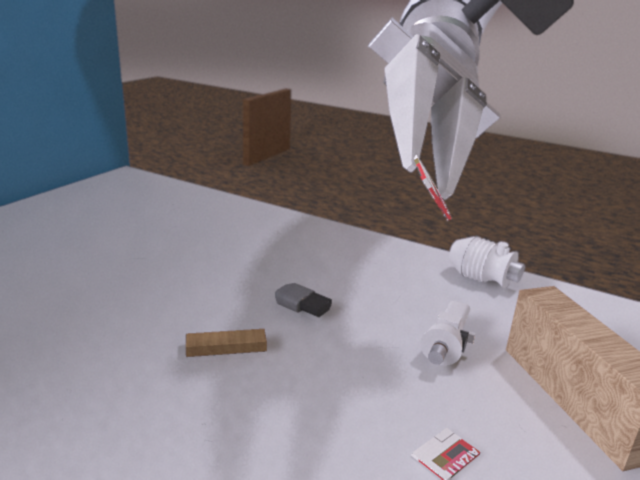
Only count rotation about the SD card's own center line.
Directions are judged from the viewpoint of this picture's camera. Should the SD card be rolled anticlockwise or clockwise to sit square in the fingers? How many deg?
18° anticlockwise
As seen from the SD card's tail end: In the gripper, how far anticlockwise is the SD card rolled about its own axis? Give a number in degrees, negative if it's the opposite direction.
18
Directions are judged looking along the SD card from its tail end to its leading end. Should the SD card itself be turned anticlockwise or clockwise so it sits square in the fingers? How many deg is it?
18° clockwise
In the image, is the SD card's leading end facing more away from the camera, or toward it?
toward
